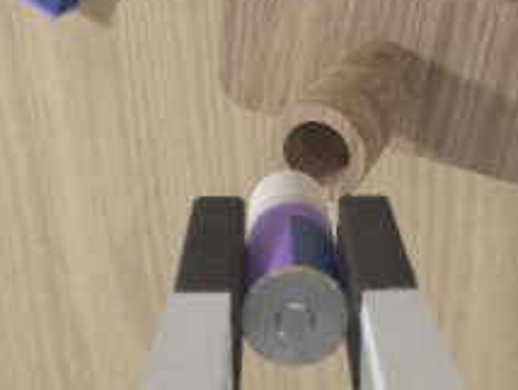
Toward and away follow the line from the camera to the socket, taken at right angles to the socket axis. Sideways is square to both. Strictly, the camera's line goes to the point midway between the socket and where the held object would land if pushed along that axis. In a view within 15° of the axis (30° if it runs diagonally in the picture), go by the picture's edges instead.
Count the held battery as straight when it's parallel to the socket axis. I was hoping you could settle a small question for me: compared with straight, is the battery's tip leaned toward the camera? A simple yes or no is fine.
No
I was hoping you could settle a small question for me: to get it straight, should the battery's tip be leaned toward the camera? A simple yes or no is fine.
Yes
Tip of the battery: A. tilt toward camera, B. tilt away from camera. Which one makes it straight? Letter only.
A
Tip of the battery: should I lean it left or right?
Right.
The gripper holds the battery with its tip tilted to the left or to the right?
The tip is tilted to the left.
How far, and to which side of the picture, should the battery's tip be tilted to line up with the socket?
11° to the right
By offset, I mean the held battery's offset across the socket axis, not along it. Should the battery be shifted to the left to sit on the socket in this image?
Yes
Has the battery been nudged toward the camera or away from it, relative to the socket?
Toward it
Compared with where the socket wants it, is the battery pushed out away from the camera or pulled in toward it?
Pulled in
